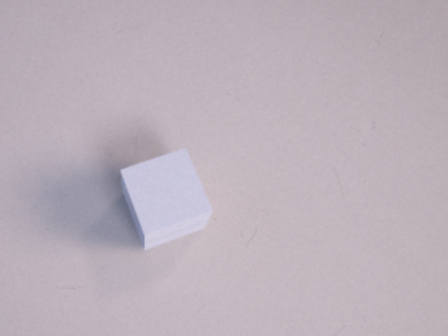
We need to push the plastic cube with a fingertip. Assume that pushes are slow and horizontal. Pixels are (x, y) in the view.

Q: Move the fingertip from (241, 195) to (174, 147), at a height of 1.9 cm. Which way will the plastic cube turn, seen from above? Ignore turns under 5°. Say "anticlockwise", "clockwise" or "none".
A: anticlockwise
